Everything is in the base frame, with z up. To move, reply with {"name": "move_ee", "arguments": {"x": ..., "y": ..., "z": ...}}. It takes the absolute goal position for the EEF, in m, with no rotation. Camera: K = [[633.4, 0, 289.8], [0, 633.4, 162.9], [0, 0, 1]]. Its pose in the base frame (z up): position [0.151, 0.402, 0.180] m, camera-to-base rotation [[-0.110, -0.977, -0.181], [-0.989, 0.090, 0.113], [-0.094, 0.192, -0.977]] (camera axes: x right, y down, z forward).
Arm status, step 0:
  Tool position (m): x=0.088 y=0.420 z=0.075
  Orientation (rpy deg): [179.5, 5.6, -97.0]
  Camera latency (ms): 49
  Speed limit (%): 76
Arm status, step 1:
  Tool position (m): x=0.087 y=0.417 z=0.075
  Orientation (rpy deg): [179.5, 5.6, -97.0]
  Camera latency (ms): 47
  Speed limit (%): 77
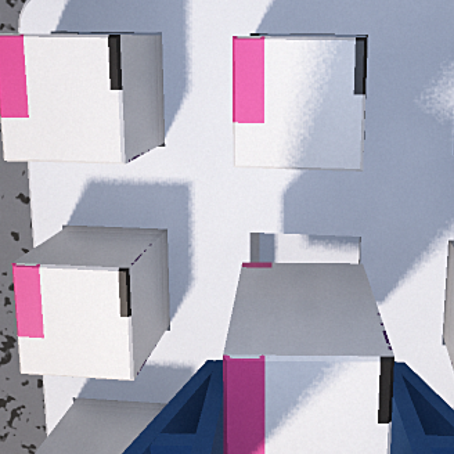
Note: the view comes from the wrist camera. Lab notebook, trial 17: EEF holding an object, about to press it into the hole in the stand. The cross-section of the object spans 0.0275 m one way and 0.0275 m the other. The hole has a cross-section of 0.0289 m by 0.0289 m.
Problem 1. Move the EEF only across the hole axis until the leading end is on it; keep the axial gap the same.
{"name": "move_ee", "arguments": {"x": 0.087, "y": 0.418, "z": 0.075}}
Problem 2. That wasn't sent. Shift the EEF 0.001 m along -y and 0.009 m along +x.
{"name": "move_ee", "arguments": {"x": 0.096, "y": 0.416, "z": 0.075}}
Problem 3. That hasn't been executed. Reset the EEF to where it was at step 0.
{"name": "move_ee", "arguments": {"x": 0.088, "y": 0.420, "z": 0.075}}
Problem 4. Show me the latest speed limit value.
77%
